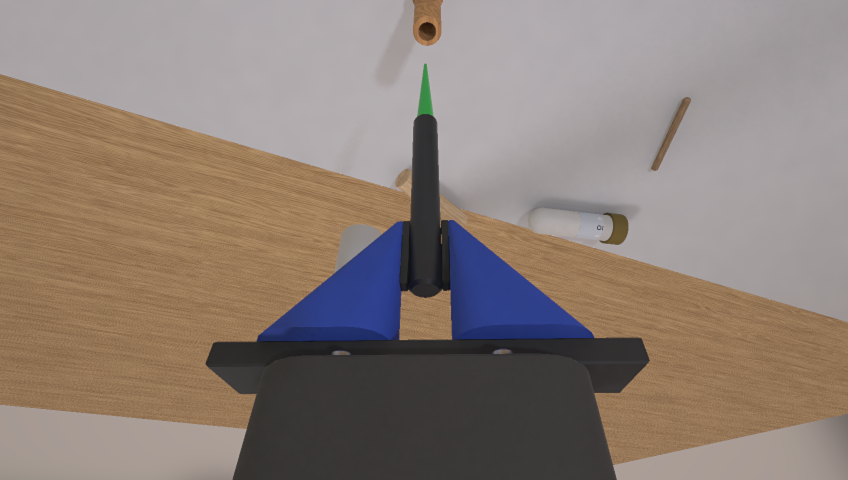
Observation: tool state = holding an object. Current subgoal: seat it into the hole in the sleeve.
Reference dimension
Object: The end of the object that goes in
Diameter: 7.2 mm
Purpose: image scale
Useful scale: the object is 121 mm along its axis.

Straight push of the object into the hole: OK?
Yes. It's lined up and straight, so push it straight in.
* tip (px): (425, 64)
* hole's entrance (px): (427, 31)
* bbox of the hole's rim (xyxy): [418, 22, 436, 40]
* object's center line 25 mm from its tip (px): (425, 94)
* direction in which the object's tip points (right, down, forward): [0.00, -0.78, 0.62]
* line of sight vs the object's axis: 27.3 degrees
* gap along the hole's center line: 32.6 mm
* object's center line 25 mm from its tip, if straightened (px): (424, 94)
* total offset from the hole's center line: 0.9 mm
